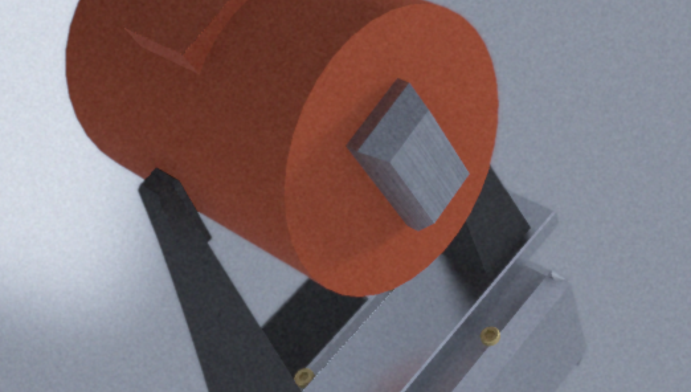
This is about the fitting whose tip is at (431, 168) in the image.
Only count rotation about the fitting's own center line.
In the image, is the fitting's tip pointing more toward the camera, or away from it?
toward
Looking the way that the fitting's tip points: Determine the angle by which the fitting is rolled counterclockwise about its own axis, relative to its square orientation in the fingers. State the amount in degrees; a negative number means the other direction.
-12
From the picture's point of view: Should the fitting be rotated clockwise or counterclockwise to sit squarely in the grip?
clockwise
